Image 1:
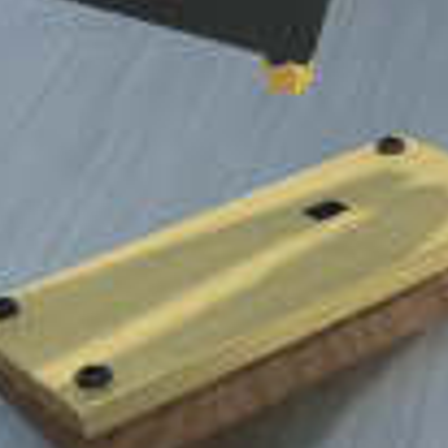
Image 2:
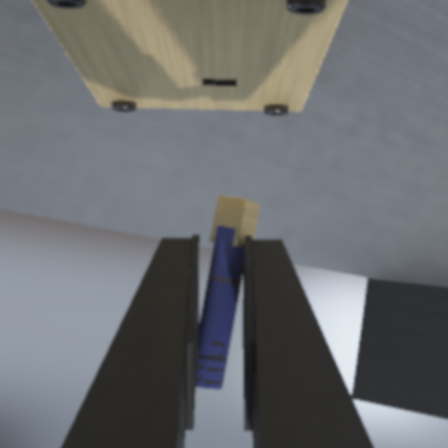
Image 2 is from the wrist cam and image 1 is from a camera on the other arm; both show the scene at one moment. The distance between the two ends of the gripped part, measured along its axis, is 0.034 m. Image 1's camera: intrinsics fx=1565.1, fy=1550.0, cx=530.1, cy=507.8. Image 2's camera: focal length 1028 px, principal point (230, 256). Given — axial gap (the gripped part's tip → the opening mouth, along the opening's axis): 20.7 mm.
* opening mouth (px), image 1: (325, 210)
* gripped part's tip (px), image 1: (288, 84)
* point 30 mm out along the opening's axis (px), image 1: (290, 33)
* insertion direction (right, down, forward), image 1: [0.10, 0.80, 0.59]
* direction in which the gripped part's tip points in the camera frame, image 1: [0.00, 0.73, 0.69]
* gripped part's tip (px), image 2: (239, 199)
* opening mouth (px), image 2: (219, 82)
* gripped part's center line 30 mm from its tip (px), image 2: (209, 366)
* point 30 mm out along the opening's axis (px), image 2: (215, 251)
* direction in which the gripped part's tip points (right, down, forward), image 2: [0.18, -0.98, 0.04]
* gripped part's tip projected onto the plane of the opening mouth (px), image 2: (242, 83)
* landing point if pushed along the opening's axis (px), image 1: (312, 203)
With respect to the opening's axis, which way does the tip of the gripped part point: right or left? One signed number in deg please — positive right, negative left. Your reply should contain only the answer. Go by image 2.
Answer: 8.9
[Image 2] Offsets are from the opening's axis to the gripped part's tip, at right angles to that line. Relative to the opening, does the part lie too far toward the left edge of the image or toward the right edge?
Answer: It lies too far toward the right edge.
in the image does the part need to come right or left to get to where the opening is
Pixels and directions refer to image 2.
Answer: left
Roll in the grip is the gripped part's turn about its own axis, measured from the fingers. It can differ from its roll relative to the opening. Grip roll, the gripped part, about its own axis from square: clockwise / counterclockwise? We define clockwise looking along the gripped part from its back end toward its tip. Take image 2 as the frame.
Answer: counterclockwise
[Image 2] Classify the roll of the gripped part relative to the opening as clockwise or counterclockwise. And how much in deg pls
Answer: counterclockwise, 28.5°
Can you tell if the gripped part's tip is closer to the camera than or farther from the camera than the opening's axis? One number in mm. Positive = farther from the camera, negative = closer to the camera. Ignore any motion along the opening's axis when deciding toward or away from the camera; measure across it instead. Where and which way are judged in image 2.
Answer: 0
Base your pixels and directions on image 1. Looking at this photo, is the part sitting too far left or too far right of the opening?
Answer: It's sitting too far left.
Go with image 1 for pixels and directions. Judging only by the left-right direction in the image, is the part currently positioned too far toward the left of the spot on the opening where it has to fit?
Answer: Yes
